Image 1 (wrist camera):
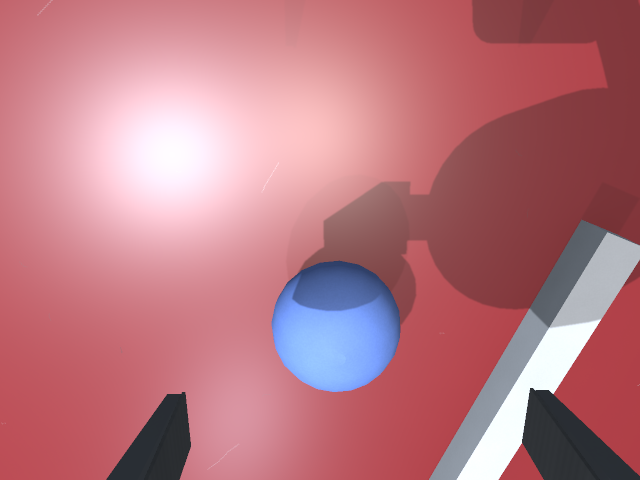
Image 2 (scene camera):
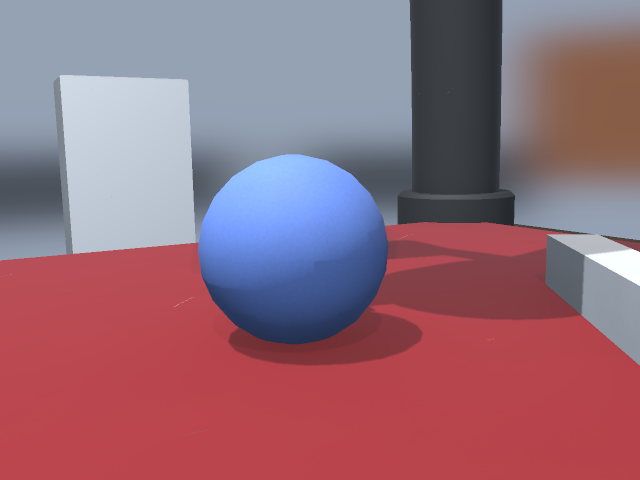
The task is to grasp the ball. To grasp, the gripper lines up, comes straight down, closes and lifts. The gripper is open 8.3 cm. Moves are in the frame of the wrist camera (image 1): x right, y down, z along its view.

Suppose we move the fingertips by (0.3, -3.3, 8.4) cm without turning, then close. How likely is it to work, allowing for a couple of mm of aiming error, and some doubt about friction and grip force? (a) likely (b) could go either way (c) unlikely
b
